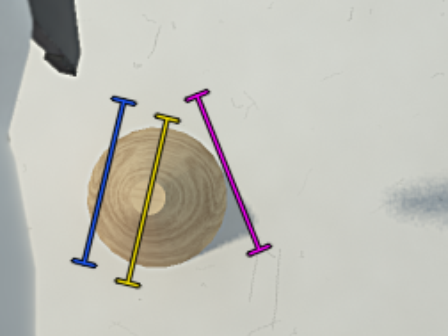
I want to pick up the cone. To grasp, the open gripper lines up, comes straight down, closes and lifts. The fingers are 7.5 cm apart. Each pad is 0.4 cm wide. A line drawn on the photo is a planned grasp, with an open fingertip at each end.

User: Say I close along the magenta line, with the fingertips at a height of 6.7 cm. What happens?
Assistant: The fingers miss it, and close on air.
